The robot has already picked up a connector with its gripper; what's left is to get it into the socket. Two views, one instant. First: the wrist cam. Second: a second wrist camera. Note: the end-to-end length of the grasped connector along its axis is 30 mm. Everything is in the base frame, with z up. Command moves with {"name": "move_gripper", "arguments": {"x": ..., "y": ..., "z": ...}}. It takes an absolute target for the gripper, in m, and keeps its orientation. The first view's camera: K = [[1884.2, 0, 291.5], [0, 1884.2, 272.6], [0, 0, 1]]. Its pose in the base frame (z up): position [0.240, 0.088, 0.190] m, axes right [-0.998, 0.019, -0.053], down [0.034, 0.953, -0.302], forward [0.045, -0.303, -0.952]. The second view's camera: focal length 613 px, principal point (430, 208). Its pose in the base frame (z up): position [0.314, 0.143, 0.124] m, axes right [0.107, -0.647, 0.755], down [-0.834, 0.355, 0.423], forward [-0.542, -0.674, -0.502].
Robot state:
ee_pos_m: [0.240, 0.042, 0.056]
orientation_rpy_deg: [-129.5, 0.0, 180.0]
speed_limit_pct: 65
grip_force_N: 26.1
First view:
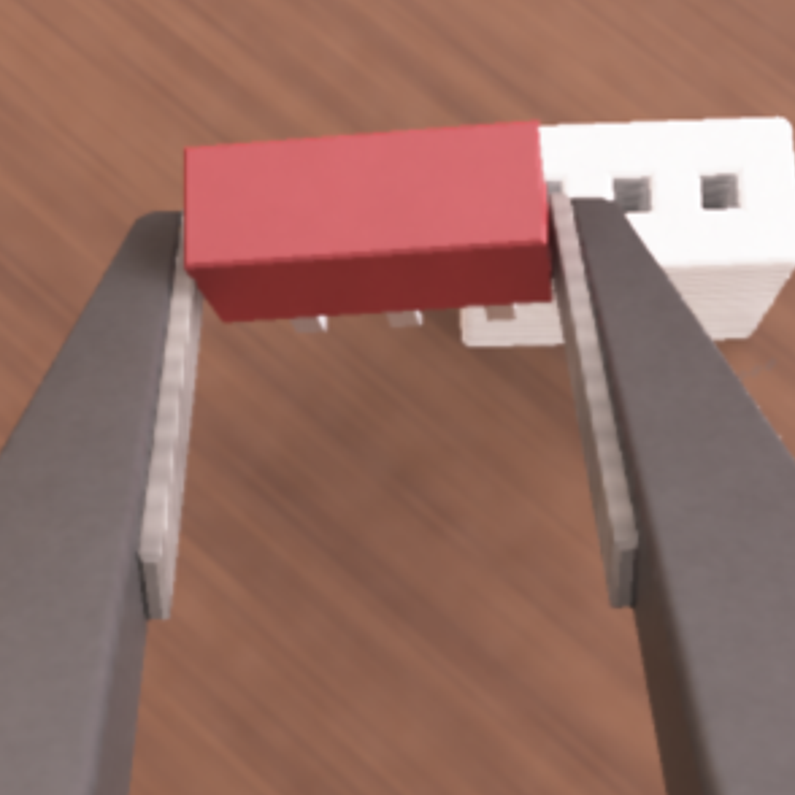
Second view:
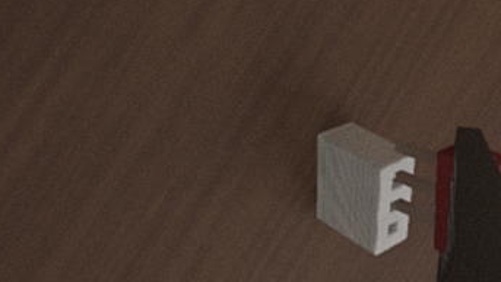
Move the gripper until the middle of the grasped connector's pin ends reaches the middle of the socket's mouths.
{"name": "move_gripper", "arguments": {"x": 0.219, "y": 0.028, "z": 0.044}}
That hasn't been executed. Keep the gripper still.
{"name": "move_gripper", "arguments": {"x": 0.240, "y": 0.042, "z": 0.056}}
